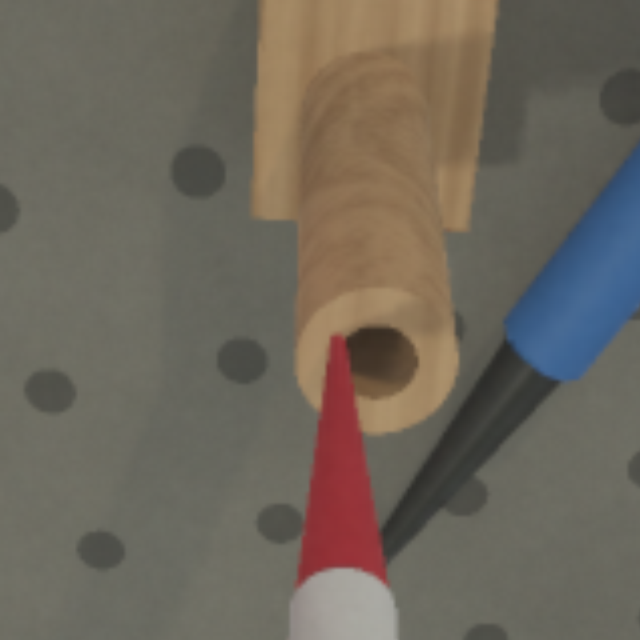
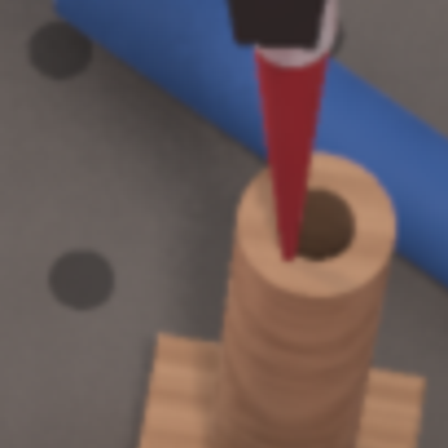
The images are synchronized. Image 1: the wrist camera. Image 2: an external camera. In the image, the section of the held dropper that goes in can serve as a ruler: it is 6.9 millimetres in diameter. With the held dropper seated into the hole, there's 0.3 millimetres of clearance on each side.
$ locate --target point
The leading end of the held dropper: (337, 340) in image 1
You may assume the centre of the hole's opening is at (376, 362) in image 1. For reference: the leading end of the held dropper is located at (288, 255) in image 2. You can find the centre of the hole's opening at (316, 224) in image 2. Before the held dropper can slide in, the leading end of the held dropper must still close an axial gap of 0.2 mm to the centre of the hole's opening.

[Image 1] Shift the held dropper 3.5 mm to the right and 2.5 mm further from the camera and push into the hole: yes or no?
No. Swing the held dropper's back end 3 deg further from the camera, pivoting on its tip. Then make that move, and slide it straight in.
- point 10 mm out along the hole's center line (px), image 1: (379, 419)
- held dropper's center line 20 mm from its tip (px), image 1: (339, 445)
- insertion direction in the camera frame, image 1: [0.00, -0.66, 0.75]
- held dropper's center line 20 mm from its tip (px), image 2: (290, 158)
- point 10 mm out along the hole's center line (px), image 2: (323, 177)
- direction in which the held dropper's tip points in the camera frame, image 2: [0.06, 0.44, 0.90]
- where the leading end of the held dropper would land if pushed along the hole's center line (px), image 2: (288, 256)
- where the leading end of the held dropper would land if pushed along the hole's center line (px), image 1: (337, 339)
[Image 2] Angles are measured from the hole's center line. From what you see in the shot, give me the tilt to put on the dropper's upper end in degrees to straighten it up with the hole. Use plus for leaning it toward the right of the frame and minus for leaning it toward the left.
3°
